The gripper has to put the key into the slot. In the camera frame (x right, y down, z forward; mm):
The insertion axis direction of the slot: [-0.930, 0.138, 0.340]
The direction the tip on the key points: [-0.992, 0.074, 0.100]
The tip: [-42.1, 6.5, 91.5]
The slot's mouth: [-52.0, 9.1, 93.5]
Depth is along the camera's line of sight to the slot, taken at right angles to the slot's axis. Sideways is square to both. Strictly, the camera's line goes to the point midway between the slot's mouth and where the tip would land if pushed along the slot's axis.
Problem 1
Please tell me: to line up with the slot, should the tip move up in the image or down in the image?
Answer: Down
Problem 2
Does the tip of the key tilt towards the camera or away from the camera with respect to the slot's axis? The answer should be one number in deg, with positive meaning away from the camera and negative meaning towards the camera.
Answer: -14.2
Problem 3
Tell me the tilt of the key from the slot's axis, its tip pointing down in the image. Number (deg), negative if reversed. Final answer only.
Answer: -4.0
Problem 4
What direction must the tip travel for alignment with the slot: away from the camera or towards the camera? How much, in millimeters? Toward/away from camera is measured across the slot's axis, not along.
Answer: Towards, 2 mm
